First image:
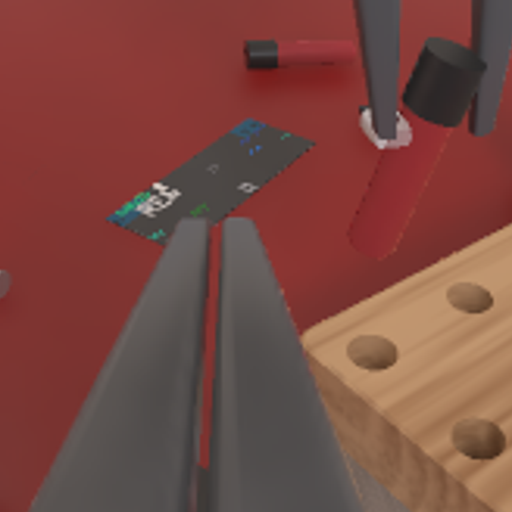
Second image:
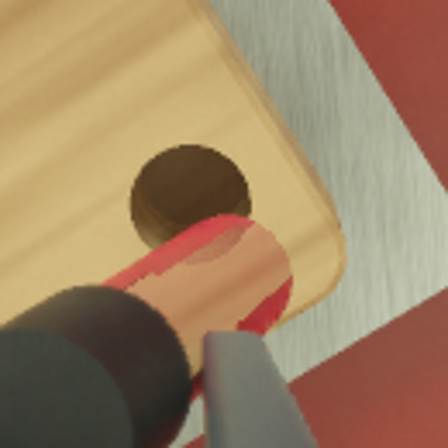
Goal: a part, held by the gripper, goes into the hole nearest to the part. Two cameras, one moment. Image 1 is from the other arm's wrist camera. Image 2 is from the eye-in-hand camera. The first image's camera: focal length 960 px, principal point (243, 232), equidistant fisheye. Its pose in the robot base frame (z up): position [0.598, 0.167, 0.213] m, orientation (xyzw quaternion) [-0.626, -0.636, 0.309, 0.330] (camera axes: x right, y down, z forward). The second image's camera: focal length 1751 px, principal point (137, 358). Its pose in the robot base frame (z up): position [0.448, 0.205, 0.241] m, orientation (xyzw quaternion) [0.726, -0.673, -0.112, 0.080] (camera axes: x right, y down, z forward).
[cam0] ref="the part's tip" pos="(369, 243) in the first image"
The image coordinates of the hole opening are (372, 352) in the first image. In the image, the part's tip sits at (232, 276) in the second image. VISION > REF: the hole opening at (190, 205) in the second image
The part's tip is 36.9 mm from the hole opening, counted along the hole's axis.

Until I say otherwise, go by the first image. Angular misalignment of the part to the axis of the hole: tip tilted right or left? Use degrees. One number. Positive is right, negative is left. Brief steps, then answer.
Tip at (369, 243)
50 mm back along its center line: (448, 70)
If it were straight, that would be at (393, 61)
The difference has a component of 56.4 px right
At about 4.54 px/mm, that's 56.4 / 4.54 = 12.4 mm
Its tail end leans asin(12.4 / 50) = 14° that way, so its tip points left
=> -14
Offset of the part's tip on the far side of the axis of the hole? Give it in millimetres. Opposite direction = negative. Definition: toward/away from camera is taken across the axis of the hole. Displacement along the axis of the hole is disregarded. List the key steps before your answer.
Tip at (369, 243), hole at (372, 352)
Gap along the axis ≈ 36.9 mm
Pushed straight in, it lands at (354, 352)
Its miss has a component of 2.9 px towards the camera
Scale that way ≈ 2.49 px/mm
Offset = 2.9 / 2.49 = 1.2 mm
=> -1.2
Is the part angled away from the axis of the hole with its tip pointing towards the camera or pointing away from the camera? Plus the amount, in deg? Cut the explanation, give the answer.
3° towards
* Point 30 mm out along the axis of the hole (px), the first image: (386, 265)
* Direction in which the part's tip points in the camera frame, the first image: [-0.29, 0.78, 0.56]
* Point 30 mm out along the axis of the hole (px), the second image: (182, 259)
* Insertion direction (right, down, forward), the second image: [0.05, -0.27, 0.96]
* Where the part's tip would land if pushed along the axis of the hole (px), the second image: (233, 207)
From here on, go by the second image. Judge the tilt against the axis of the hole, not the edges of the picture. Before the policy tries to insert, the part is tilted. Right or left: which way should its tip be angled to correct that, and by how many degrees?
Left, 15 degrees
